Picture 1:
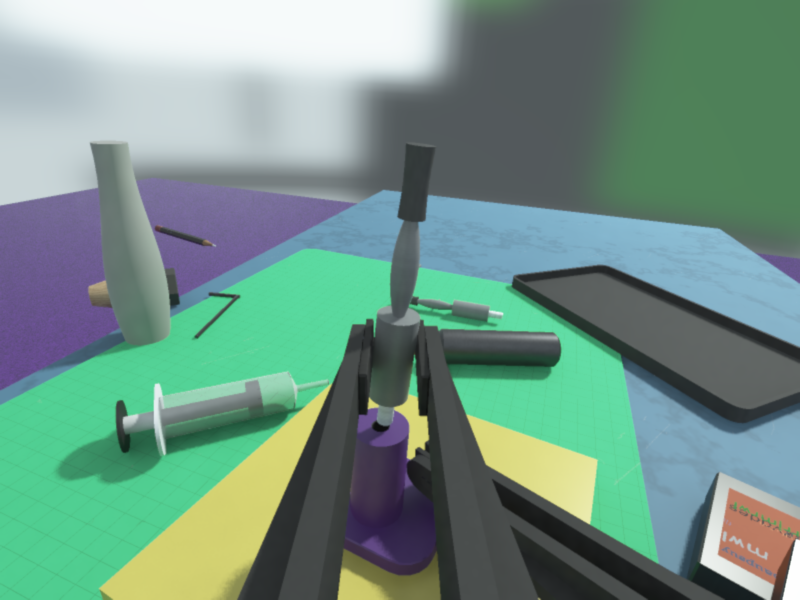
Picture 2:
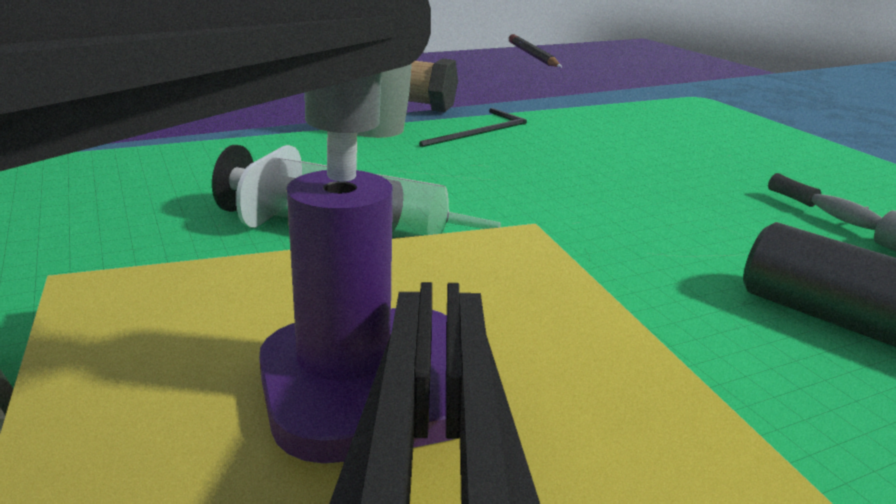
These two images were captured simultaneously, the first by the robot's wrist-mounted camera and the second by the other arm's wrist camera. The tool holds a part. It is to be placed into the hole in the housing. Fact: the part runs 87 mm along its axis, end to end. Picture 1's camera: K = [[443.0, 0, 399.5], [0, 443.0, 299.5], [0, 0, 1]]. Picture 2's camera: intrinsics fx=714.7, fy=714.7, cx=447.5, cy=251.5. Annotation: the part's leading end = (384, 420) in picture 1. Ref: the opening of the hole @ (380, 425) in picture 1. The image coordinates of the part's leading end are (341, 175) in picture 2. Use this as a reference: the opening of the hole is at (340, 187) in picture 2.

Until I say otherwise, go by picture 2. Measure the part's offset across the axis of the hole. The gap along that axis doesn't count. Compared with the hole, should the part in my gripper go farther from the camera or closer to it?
It should go farther from the camera.
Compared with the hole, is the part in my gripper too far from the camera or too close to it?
It's too close to the camera.
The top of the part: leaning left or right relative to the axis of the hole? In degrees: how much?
2.0° right
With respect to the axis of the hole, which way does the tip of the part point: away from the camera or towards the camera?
Away
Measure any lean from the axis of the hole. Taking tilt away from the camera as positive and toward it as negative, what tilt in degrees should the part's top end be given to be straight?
+2.8°
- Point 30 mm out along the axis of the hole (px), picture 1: (384, 347)
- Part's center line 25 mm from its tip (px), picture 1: (393, 355)
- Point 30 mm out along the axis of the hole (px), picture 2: (336, 18)
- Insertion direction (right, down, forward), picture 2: [-0.05, 0.89, 0.45]
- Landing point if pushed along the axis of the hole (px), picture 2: (341, 190)
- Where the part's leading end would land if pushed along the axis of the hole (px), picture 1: (384, 427)
